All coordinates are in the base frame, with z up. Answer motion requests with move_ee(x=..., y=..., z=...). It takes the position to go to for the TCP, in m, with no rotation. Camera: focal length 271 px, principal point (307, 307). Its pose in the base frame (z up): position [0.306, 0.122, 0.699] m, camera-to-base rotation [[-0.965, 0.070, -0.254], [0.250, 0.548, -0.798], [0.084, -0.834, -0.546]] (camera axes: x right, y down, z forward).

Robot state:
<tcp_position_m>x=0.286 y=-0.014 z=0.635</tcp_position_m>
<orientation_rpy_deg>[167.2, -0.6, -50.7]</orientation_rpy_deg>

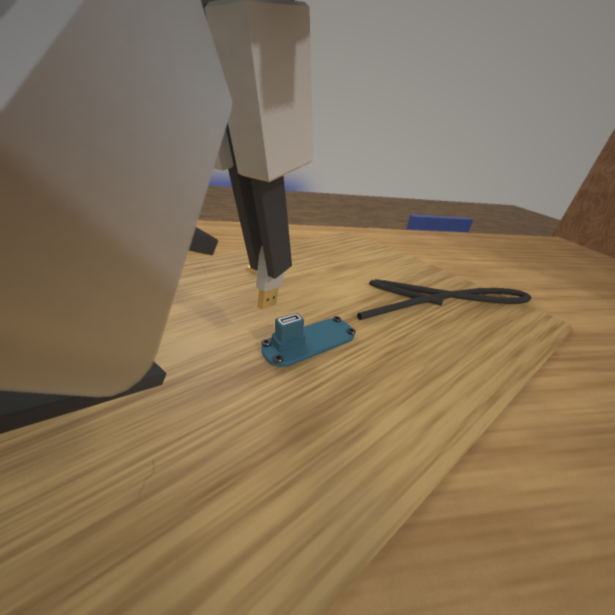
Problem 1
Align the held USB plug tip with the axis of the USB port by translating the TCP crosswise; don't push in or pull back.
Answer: move_ee(x=0.271, y=-0.018, z=0.635)
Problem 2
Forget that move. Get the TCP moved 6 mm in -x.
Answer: move_ee(x=0.280, y=-0.014, z=0.635)
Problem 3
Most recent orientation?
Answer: [167.2, -0.6, -50.7]
